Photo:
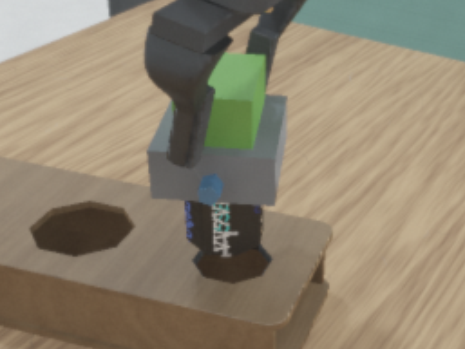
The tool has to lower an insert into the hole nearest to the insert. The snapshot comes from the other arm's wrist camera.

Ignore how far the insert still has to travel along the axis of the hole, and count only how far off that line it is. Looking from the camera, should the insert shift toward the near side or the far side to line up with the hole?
Far side
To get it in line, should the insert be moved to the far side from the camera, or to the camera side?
To the far side from the camera, 3.2 mm.
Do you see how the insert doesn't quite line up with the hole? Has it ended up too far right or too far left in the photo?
It's ended up too far left.
